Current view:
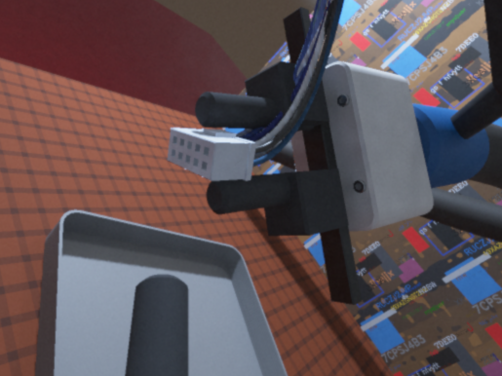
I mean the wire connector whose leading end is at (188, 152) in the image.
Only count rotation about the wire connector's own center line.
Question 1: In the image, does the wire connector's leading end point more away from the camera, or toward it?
Toward
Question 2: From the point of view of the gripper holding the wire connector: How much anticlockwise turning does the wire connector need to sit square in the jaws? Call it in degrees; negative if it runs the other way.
-24
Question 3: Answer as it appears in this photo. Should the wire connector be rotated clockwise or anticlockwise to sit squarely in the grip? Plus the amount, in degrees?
24 deg anticlockwise
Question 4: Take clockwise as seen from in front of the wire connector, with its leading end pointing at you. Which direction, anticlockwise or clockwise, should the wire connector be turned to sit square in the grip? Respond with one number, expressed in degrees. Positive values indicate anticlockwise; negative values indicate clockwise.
24
